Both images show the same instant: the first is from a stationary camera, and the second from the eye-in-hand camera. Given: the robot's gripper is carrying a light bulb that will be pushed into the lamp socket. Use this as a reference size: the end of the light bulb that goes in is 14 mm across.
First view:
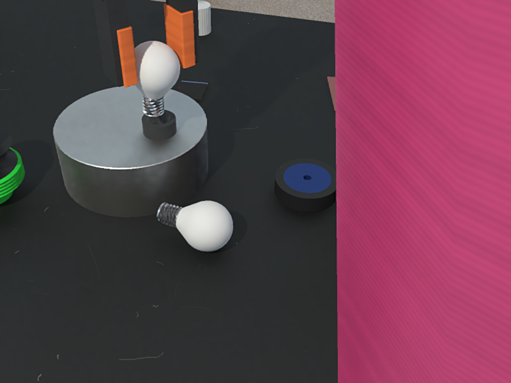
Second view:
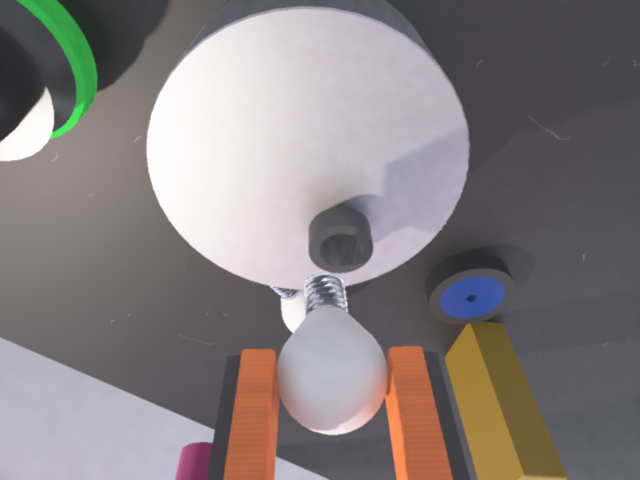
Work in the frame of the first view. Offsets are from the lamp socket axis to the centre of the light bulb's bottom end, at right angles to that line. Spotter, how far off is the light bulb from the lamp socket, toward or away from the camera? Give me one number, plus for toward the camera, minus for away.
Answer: +8 mm
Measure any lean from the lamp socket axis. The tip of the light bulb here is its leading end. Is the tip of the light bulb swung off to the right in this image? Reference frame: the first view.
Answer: No.
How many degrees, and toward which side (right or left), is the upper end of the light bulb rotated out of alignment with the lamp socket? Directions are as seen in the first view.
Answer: 5° to the right
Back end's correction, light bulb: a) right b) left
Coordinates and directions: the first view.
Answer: b
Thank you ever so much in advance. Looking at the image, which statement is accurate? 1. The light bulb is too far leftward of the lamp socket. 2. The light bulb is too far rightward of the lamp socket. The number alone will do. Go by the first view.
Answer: 1
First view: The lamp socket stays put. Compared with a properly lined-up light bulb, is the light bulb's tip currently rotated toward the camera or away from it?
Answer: The tip is rotated 4° away from the camera.
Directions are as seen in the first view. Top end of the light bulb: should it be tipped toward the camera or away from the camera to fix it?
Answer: away
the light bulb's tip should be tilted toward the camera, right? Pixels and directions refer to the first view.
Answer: yes
